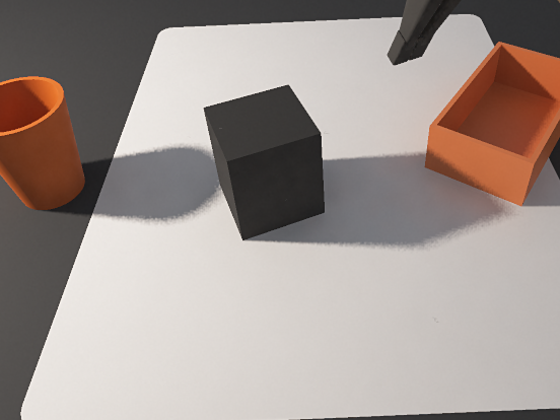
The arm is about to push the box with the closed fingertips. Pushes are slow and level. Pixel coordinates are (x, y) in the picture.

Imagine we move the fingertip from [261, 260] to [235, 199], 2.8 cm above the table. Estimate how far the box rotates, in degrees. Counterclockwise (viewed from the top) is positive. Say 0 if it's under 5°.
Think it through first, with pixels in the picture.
In the picture, it goes mostly up.
The center of mass is at [265, 161]. Projected to the push's height, it's at [267, 172].
The push's line passes left of the center of mass.
Pushing up, left of the center of mass, turns it clockwise.
Answer: -15
